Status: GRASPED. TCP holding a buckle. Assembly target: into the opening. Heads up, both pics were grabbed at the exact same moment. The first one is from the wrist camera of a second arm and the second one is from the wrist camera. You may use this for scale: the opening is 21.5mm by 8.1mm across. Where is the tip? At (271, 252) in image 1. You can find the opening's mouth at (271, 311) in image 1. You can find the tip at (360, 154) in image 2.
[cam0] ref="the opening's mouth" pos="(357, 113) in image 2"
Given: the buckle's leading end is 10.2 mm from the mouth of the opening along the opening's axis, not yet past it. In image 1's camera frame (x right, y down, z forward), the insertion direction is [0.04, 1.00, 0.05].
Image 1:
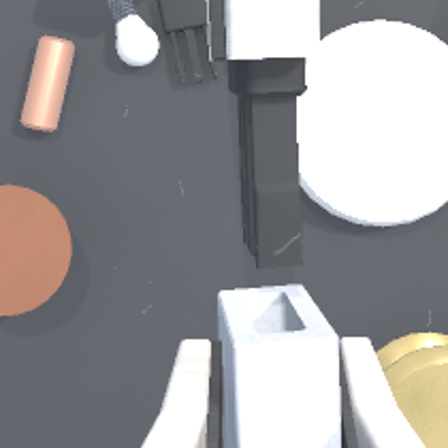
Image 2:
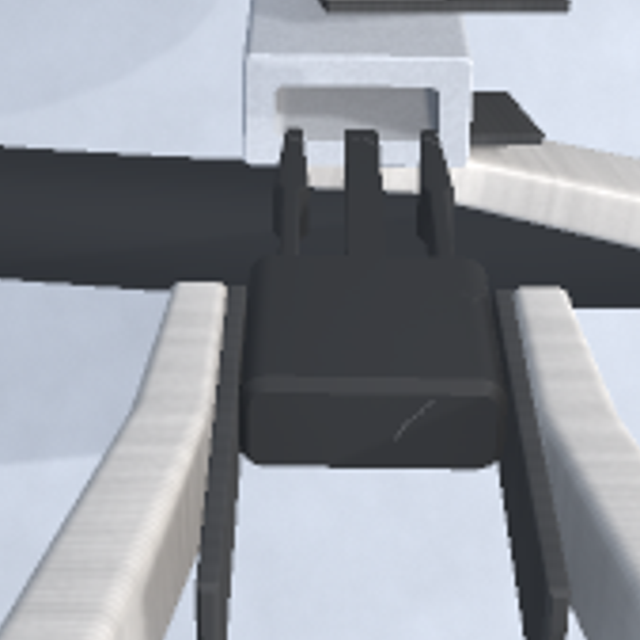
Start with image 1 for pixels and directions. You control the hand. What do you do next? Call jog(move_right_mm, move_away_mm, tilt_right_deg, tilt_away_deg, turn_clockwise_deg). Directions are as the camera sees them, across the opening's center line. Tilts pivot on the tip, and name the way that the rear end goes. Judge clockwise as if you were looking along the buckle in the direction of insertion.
jog(-0.2, 0.2, 0, 0, 0)
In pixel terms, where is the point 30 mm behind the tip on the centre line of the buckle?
(264, 76)
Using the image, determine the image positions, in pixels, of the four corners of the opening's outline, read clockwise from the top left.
(241, 295), (284, 291), (307, 329), (257, 334)
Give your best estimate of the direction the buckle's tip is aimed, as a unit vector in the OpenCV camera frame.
[0.04, 1.00, 0.05]
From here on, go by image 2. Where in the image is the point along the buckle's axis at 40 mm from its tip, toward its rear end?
(370, 378)
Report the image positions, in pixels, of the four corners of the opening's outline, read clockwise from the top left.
(275, 84), (440, 87), (438, 142), (274, 139)
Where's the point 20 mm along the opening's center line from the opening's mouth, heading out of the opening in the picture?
(360, 201)
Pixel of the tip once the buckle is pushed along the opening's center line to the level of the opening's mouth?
(359, 112)
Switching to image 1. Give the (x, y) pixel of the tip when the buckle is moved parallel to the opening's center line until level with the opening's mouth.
(273, 311)
